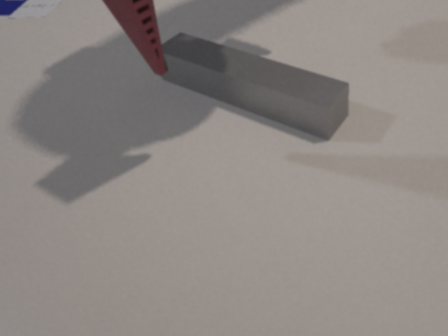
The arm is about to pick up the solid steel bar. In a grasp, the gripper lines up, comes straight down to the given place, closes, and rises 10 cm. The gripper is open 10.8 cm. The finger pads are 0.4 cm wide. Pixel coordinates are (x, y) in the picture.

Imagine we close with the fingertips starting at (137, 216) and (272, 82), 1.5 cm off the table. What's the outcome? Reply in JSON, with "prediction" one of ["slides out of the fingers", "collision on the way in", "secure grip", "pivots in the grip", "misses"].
{"prediction": "collision on the way in"}
